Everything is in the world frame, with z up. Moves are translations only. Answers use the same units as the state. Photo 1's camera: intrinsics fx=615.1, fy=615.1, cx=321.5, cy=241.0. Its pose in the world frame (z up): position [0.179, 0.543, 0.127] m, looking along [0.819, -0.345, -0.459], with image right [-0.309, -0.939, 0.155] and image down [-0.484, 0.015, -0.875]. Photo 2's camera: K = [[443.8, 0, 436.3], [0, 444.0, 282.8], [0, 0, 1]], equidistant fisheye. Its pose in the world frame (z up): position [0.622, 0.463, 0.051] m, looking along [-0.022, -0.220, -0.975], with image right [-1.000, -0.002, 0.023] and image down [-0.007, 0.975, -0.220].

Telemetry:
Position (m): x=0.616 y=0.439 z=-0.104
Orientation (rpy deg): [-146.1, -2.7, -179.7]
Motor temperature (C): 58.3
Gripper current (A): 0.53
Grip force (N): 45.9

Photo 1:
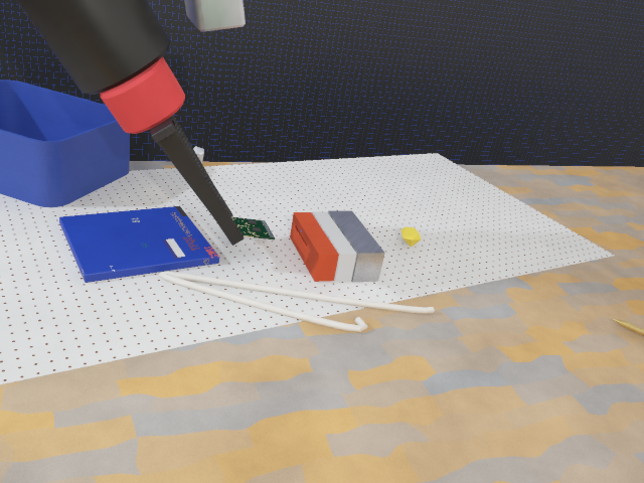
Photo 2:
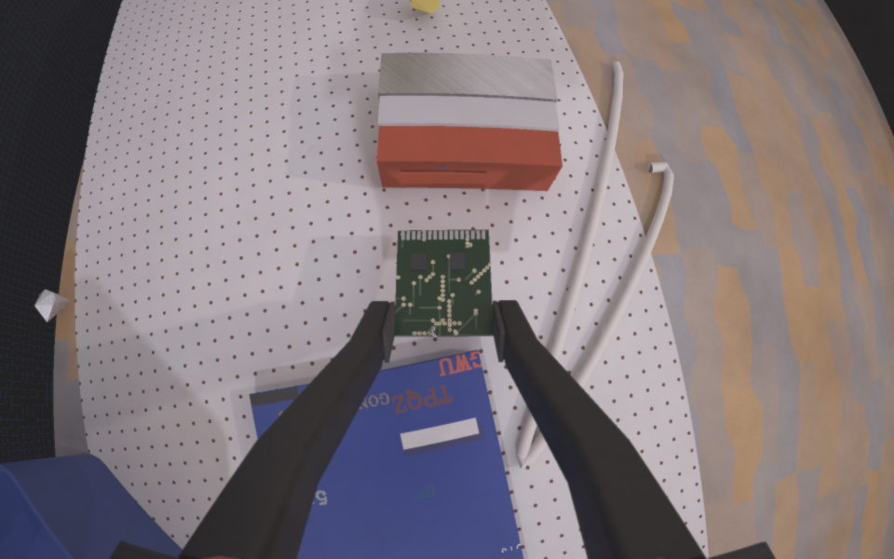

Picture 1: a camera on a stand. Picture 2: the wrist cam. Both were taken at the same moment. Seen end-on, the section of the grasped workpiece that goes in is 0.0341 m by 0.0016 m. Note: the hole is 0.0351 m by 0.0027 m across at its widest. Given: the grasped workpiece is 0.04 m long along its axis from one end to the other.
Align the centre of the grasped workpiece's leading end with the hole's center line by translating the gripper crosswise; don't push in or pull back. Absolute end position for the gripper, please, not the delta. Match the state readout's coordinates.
x=0.616 y=0.439 z=-0.110

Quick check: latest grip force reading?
45.9 N

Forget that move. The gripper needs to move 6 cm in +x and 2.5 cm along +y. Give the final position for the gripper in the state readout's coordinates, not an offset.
x=0.676 y=0.464 z=-0.104
